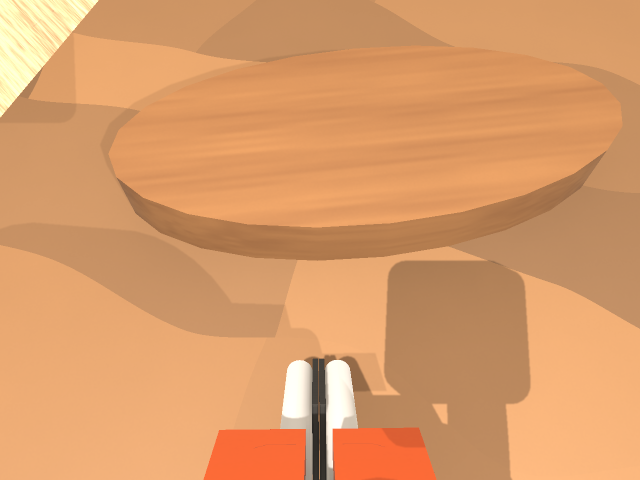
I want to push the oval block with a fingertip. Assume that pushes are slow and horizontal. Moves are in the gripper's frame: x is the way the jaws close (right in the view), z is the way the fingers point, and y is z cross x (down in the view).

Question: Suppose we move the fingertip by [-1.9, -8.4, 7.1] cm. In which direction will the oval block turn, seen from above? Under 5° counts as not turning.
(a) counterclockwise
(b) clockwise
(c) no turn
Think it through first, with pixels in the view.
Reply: The push goes from [318, 392] to [265, 101].
In the view, it goes mostly up.
The center of mass is at [368, 148].
The push's line passes left of the center of mass.
Pushing up, left of the center of mass, turns it clockwise.
Answer: b
